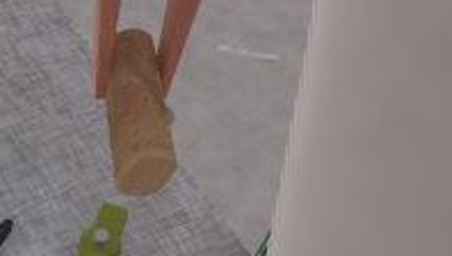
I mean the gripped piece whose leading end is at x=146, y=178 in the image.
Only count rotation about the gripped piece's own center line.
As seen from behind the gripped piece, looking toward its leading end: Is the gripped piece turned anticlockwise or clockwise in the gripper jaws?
anticlockwise
